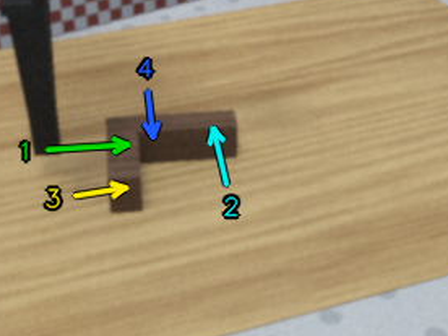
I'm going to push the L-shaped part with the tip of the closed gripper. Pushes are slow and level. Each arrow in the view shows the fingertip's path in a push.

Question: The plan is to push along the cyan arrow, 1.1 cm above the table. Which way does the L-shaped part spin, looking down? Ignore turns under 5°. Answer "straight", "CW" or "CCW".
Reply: CCW
